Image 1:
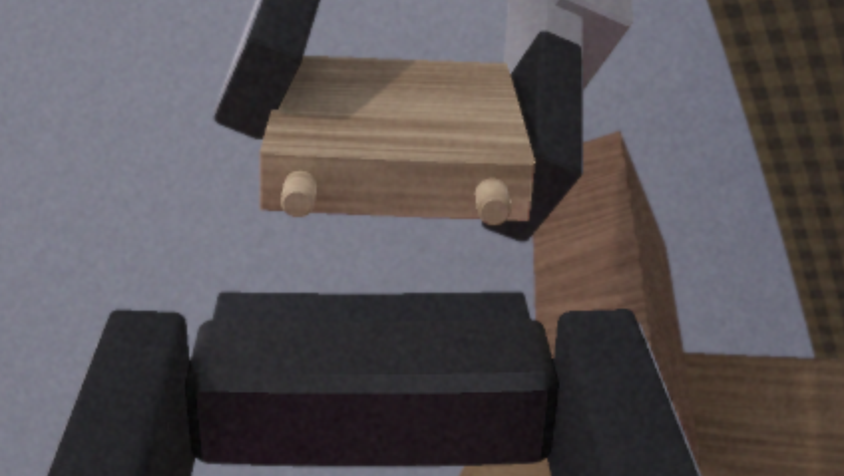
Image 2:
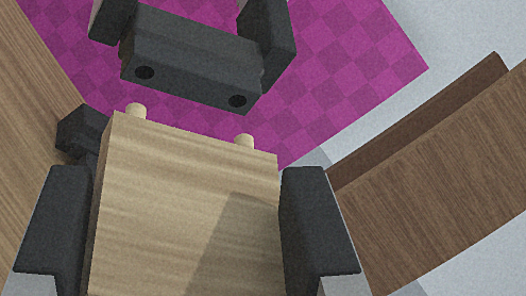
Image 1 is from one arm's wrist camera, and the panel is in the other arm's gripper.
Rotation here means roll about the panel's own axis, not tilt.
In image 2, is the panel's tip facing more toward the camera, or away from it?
Away

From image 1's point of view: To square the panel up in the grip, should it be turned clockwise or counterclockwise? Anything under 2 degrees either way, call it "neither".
Clockwise

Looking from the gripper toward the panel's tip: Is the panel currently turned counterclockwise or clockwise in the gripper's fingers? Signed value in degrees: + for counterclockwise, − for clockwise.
-22
